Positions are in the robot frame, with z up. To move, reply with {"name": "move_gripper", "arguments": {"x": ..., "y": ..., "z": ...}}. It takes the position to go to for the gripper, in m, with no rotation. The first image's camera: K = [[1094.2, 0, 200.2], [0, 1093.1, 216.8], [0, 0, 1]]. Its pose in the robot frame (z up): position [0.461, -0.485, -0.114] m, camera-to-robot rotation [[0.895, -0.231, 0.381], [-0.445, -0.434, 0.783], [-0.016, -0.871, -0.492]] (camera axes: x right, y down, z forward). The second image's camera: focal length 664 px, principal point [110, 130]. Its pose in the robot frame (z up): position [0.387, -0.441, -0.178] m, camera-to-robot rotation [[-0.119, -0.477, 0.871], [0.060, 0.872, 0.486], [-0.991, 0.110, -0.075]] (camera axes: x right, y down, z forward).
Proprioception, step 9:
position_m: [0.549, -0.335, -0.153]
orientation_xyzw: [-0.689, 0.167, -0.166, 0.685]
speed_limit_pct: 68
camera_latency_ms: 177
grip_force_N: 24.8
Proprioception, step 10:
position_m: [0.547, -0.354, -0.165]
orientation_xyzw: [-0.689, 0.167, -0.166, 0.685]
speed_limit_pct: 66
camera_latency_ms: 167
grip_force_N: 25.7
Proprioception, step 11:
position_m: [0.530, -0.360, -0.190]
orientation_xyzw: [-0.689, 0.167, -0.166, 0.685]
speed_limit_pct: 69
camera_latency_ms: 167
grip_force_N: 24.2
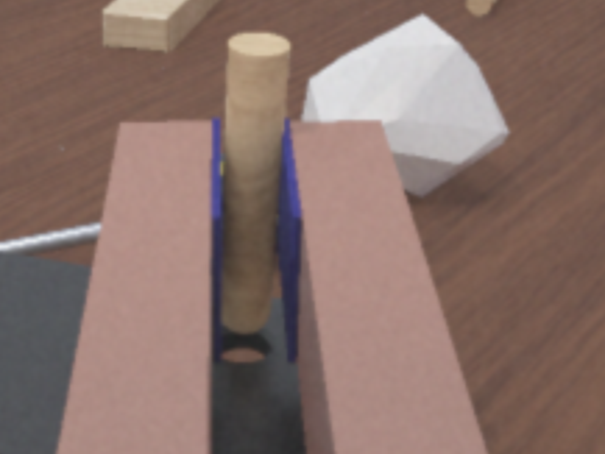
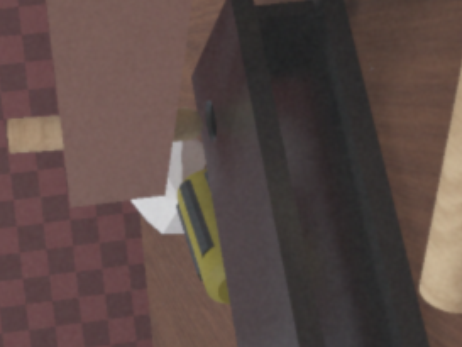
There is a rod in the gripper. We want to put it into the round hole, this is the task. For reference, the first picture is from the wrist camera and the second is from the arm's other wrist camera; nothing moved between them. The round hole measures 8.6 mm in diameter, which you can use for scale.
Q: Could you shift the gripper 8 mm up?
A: {"name": "move_gripper", "arguments": {"x": 0.530, "y": -0.360, "z": -0.182}}

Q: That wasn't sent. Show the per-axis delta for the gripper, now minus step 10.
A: [-0.017, -0.006, -0.025]
